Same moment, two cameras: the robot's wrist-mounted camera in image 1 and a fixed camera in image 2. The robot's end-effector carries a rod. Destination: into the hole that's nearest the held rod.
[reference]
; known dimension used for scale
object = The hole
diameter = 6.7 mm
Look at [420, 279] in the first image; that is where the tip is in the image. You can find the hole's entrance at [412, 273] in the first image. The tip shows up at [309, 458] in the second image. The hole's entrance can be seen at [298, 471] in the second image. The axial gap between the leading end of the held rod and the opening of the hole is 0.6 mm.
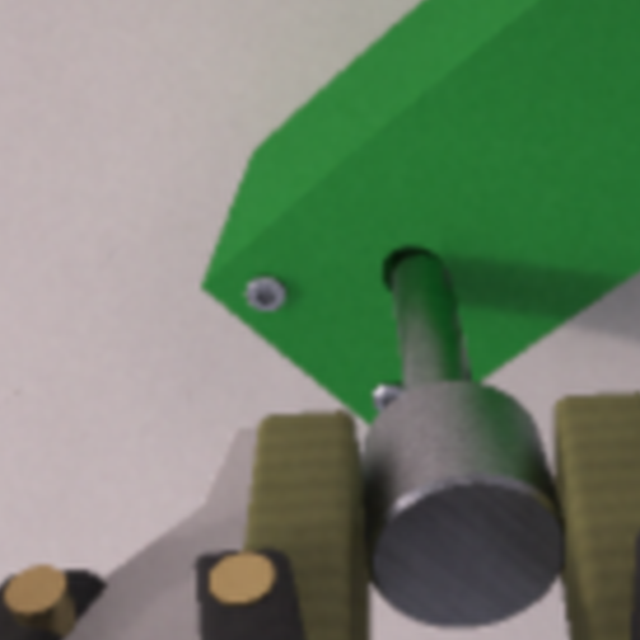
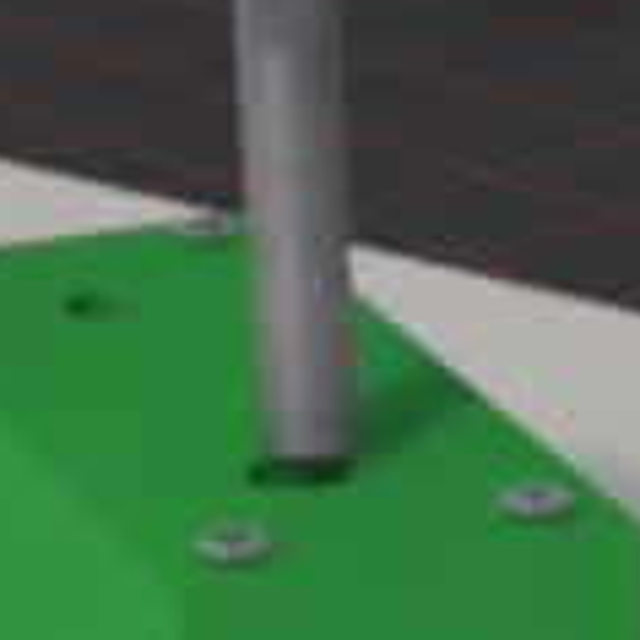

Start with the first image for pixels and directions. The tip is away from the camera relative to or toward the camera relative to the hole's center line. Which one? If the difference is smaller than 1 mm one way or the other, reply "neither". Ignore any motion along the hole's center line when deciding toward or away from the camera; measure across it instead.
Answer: neither

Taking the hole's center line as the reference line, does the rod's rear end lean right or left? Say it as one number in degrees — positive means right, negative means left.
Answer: 7.5

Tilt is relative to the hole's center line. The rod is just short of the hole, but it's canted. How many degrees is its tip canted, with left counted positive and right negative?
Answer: +7.5°

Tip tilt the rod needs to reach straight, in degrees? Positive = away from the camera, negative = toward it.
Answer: -6.4°

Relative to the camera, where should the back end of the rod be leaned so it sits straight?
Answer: Away from the camera
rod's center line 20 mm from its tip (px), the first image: [437, 377]
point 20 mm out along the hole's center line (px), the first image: [398, 387]
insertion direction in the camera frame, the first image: [-0.01, -0.67, 0.74]
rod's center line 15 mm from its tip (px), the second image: [297, 225]
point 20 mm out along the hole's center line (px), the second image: [292, 170]
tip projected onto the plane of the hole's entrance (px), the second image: [310, 466]
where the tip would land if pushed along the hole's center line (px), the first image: [421, 276]
